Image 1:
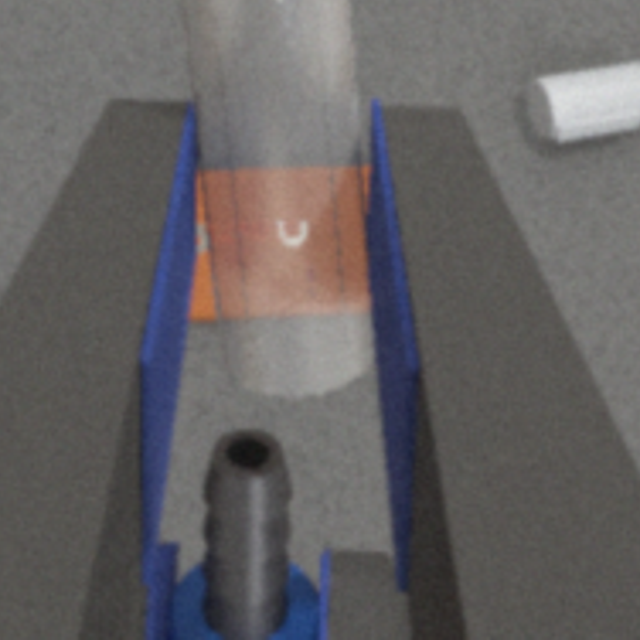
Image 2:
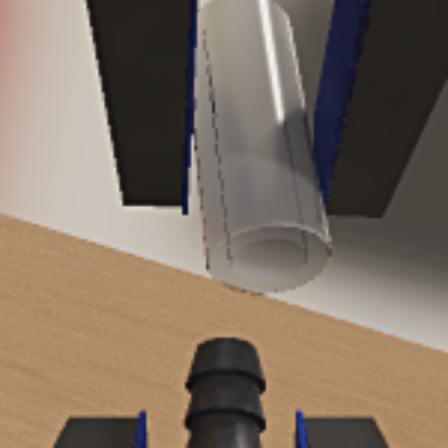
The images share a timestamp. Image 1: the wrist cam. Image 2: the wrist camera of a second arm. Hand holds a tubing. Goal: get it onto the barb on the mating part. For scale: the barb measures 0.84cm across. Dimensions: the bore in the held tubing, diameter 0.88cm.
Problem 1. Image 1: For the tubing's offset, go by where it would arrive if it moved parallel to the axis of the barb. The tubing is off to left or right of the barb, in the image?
Right
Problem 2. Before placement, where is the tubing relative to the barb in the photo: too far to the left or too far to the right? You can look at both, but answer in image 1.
It's too far to the right.
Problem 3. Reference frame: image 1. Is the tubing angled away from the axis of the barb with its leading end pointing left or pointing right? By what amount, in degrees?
right, 7°
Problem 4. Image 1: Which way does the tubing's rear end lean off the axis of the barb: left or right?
left
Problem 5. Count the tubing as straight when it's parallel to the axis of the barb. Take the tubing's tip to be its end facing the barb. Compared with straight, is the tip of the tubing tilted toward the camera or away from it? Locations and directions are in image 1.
The tip is tilted 2° toward the camera.
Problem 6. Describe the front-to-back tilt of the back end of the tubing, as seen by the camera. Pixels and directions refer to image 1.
Leaning away from the camera
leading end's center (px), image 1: [299, 349]
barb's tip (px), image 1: [248, 453]
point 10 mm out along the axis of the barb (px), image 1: [249, 356]
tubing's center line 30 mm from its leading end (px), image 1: [267, 30]
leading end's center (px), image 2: [269, 261]
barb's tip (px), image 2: [226, 351]
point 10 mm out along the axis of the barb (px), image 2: [228, 269]
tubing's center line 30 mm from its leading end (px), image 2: [241, 66]
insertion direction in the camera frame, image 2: [-0.03, 0.80, -0.60]
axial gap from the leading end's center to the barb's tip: 1.12 cm
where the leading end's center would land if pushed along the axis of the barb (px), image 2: [269, 352]
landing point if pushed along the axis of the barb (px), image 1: [296, 457]
